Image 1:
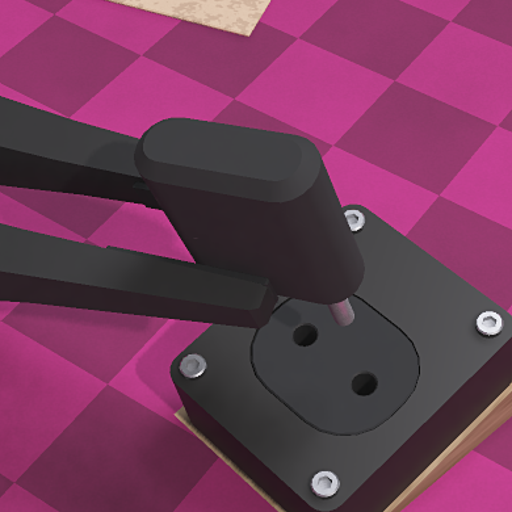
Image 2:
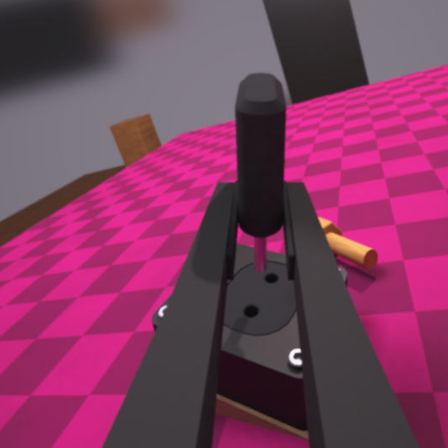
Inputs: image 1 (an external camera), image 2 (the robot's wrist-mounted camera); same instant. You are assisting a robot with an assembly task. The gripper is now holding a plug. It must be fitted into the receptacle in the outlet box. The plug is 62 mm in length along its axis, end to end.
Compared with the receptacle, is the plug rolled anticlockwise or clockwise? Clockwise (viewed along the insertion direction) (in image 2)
Anticlockwise
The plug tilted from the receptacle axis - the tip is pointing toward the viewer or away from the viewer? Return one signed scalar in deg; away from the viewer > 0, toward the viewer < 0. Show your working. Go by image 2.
If it were straight, the plug would be seen about 54° from end-on
It's seen about 49° from end-on
Its rear end leans 54 - 49 = 5° toward the viewer, so its tip points away from the viewer
=> 5
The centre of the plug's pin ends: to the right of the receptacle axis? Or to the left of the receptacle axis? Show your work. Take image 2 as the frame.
Tip at x=260, y=249, receptacle at x=261, y=293
Gap along the axis ≈ 23.4 mm
Pushed straight in, it lands at x=265, y=300
Its miss has a component of 3.1 px to the right
Scale that way ≈ 2.54 px/mm
Offset = 3.1 / 2.54 = 1.2 mm
=> Right
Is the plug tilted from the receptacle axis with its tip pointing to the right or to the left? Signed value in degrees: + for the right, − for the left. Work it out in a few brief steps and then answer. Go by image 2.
Tip at x=260, y=249
50 mm back along its center line: x=260, y=123
If it were straight, that would be at x=247, y=119
The difference has a component of 12.4 px to the right
At about 3.15 px/mm, that's 12.4 / 3.15 = 3.9 mm
Its rear end leans asin(3.9 / 50) = 4° that way, so its tip points to the left
=> -4
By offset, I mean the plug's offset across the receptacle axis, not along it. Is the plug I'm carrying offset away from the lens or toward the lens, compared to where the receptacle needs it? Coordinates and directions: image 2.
It's offset toward the lens.
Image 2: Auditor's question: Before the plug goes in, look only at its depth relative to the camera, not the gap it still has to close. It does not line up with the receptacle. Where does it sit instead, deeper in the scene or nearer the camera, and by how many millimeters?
Nearer the camera, 3.9 mm
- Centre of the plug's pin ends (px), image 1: x=303, y=309
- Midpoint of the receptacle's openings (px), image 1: x=333, y=358
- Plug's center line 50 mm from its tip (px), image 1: x=239, y=186
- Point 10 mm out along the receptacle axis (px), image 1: x=329, y=337
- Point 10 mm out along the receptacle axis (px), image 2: x=259, y=272
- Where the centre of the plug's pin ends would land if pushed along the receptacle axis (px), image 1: x=315, y=360
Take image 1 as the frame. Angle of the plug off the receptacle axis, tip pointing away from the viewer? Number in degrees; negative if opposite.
2
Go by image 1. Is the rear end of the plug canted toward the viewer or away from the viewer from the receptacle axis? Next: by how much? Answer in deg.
Toward, 2 deg
